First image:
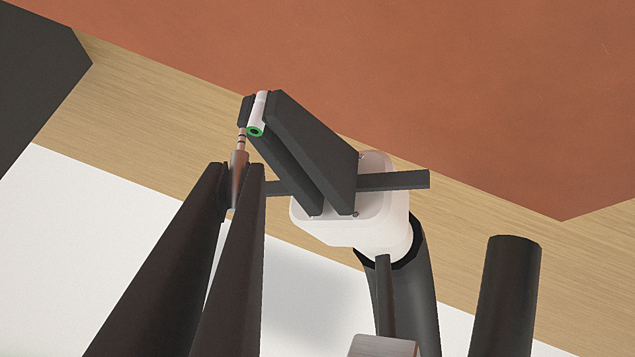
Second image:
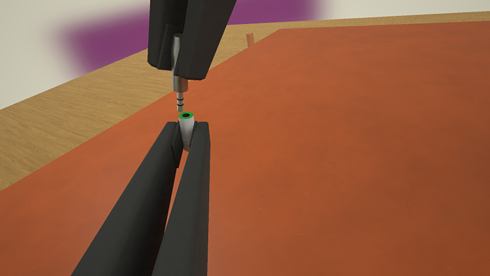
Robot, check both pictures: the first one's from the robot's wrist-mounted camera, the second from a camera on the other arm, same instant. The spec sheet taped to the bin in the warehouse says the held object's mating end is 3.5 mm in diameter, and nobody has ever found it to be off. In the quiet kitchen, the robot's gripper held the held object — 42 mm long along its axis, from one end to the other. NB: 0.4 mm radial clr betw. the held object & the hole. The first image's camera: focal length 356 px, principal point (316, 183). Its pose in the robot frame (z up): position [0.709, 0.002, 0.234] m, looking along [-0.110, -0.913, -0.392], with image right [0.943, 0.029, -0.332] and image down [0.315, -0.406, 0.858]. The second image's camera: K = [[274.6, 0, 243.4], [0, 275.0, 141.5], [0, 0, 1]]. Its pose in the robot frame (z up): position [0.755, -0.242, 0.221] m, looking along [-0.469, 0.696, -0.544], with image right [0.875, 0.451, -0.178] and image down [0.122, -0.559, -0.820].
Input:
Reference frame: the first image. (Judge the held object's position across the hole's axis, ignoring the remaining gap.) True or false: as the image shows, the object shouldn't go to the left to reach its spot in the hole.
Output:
True
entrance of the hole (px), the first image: (254, 131)
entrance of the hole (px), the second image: (185, 115)
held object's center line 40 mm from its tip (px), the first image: (234, 207)
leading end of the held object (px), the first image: (243, 128)
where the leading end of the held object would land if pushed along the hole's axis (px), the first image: (243, 127)
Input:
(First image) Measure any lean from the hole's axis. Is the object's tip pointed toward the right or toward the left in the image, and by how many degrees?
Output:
Toward the left, 9°
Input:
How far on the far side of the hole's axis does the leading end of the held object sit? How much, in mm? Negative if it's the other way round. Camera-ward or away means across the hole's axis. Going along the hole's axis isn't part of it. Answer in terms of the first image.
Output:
-0.2
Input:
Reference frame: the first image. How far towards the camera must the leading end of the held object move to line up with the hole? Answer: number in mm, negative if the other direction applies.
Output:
-0.2
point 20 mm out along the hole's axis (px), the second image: (181, 80)
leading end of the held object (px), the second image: (180, 110)
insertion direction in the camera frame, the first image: [0.16, -0.88, 0.45]
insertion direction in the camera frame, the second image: [0.00, 0.81, 0.58]
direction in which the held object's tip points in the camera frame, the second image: [-0.14, 0.76, 0.64]
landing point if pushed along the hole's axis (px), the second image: (180, 112)
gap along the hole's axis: 0.7 mm
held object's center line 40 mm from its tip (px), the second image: (179, 39)
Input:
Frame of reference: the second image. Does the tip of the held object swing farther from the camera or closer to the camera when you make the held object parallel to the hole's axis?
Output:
closer
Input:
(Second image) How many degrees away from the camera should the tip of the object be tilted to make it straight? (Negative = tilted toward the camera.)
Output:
-6°
